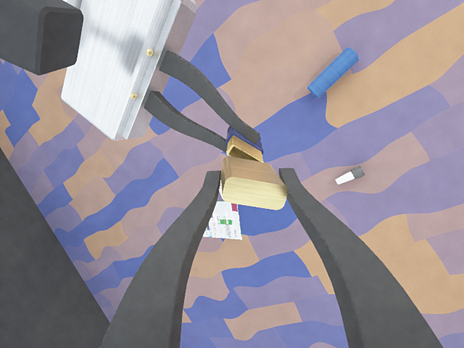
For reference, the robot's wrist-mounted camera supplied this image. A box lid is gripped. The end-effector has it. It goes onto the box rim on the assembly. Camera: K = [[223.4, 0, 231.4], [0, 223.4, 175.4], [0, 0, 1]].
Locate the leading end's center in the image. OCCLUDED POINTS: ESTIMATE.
(246, 169)

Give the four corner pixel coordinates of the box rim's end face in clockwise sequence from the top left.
(232, 144), (264, 163), (257, 172), (225, 153)

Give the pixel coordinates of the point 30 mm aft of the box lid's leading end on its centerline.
(254, 191)

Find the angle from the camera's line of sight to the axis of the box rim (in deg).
24°

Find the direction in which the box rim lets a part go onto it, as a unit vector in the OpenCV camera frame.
[0.04, -0.47, 0.88]

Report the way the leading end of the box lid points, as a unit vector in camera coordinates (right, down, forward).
[-0.07, -0.36, 0.93]

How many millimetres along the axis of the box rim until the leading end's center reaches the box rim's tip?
16 mm

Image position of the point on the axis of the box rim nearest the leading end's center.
(245, 169)

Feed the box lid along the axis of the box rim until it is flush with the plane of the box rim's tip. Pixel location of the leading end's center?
(245, 158)

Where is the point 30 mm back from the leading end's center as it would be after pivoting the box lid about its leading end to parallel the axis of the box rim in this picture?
(247, 198)

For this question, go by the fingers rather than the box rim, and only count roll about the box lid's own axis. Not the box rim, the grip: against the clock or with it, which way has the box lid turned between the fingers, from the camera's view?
with

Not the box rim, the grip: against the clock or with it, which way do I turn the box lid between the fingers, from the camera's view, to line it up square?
against

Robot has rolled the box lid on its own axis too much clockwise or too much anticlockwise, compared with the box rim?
anticlockwise

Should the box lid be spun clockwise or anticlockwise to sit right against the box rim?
clockwise

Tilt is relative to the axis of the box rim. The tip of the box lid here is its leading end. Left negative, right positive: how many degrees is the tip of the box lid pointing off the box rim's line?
-7°

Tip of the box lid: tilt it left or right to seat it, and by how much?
Right by 7°

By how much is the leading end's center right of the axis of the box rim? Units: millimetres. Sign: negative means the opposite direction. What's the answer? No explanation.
0

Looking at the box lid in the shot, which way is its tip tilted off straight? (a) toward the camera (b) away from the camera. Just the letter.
b

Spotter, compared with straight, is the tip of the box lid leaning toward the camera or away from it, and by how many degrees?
Away from the camera, 6°

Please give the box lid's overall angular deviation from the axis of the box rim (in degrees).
9°
